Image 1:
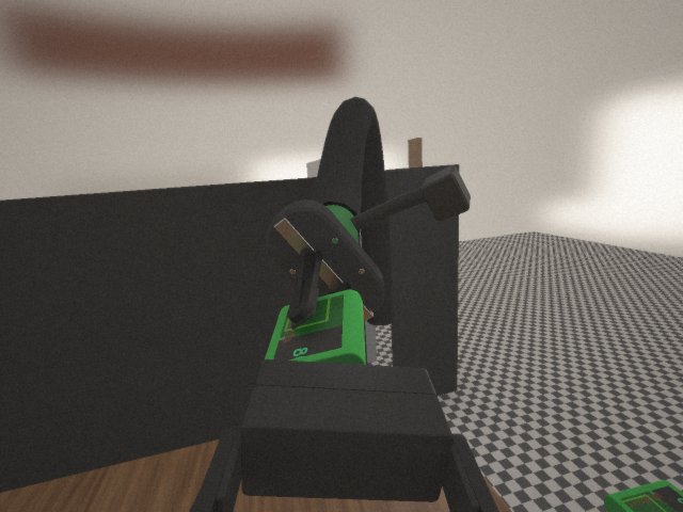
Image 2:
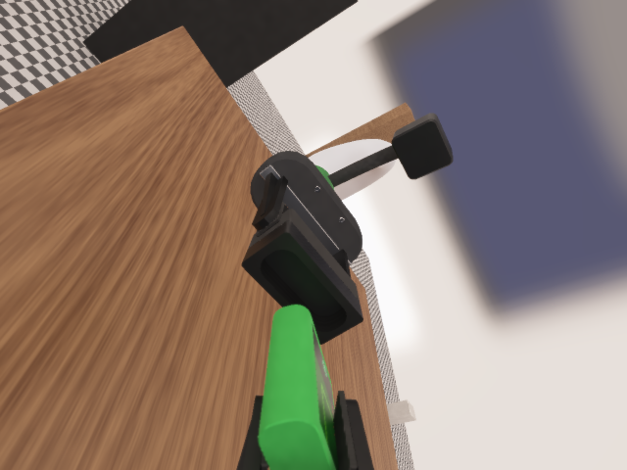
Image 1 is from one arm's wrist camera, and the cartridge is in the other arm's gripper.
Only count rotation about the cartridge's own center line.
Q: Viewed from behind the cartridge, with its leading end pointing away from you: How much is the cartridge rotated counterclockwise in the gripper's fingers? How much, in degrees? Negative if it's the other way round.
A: 21
